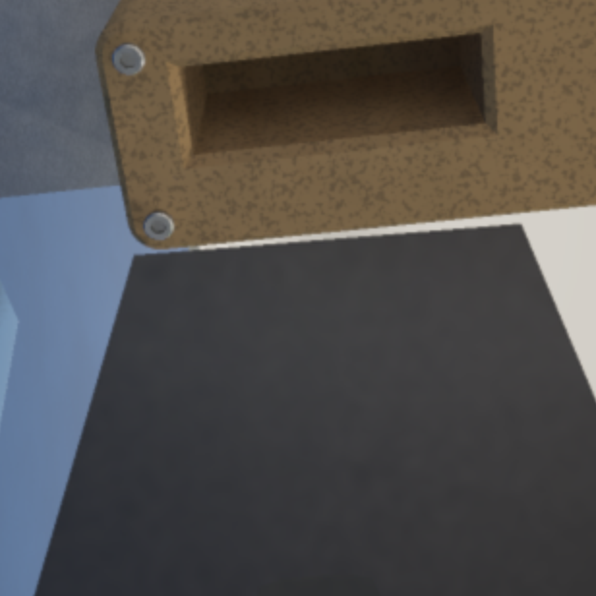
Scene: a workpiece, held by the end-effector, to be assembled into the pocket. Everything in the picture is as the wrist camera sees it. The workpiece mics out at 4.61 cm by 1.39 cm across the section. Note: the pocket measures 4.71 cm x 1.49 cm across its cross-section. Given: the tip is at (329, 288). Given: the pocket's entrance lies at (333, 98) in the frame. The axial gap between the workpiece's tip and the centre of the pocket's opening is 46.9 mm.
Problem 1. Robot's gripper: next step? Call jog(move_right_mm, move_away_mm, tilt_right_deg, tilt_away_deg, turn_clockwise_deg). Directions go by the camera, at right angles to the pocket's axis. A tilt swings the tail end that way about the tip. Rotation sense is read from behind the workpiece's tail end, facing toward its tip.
jog(2.3, -8.0, 0, 0, -1)
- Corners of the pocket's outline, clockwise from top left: (177, 70), (482, 35), (487, 127), (192, 158)
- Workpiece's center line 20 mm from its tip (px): (334, 378)
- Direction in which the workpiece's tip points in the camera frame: [0.02, -0.41, 0.91]
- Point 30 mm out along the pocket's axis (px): (340, 172)
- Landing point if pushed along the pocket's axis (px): (322, 147)
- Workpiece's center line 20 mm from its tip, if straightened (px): (334, 378)
